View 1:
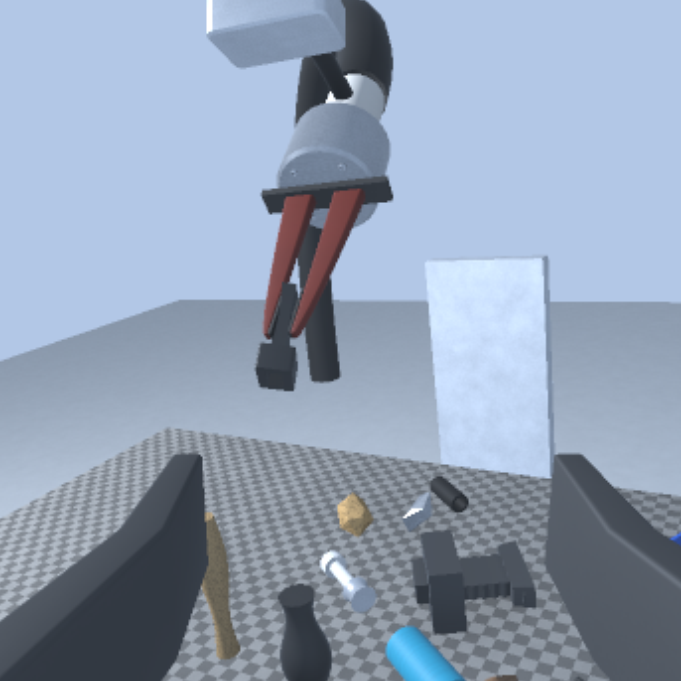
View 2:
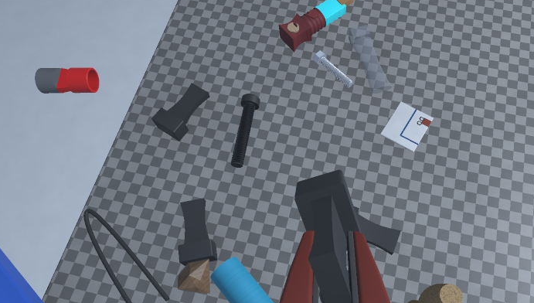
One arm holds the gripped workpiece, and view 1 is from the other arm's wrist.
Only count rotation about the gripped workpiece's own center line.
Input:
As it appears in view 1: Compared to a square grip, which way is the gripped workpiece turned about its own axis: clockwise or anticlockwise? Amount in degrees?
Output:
19° clockwise
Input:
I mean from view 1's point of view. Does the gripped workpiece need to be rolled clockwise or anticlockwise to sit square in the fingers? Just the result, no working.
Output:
anticlockwise
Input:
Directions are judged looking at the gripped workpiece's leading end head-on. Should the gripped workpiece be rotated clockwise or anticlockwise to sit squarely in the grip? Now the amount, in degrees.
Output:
19° anticlockwise
